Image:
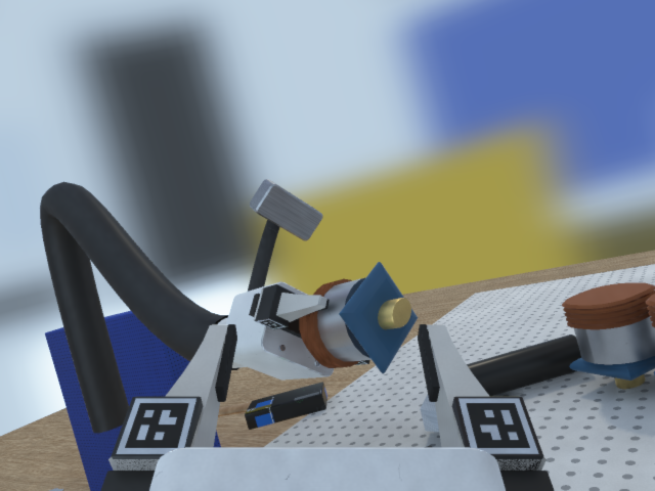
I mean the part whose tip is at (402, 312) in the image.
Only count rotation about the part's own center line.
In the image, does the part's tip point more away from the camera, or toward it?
toward
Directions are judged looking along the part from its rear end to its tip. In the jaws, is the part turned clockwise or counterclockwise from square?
counterclockwise
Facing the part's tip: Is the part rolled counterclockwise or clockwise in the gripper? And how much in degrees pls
28° clockwise
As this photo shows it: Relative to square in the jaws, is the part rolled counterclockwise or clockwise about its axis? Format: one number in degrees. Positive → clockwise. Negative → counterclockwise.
+28
